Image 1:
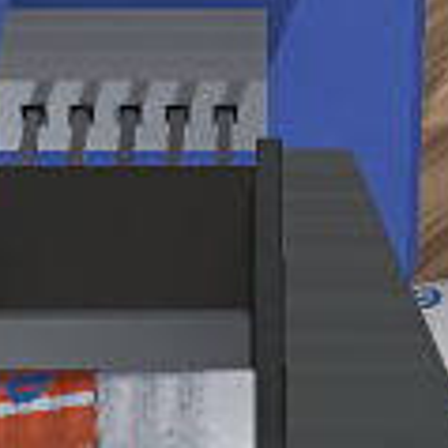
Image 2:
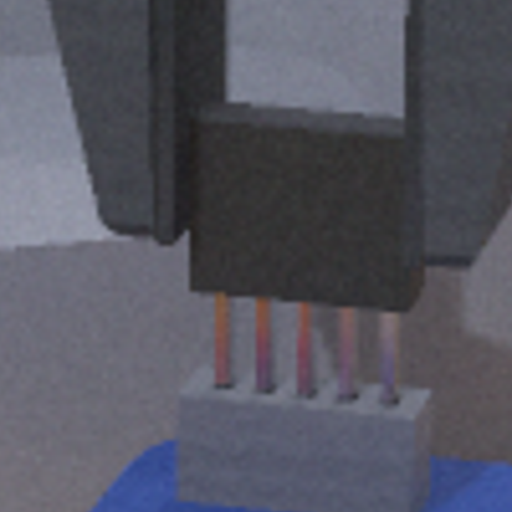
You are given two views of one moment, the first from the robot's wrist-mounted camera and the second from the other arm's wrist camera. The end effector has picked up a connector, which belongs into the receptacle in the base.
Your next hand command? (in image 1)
It's lined up and straight, so push it straight in.
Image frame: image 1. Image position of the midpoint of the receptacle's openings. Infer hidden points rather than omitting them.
x=129, y=116
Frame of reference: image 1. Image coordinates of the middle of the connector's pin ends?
x=129, y=117
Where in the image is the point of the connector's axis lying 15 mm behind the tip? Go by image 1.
x=115, y=251
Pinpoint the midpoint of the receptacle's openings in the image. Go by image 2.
x=305, y=392
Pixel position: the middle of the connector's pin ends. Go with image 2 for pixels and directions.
x=305, y=390
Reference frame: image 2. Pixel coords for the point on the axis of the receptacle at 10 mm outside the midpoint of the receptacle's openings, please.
x=306, y=279
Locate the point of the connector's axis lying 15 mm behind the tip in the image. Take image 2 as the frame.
x=307, y=220
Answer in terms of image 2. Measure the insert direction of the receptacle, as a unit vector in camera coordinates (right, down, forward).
[-0.05, 0.96, 0.27]
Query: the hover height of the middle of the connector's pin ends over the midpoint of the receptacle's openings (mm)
0.2
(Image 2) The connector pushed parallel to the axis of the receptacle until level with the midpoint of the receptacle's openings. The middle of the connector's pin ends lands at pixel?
x=305, y=392
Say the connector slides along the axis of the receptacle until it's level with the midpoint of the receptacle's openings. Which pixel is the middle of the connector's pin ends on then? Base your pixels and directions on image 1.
x=129, y=116
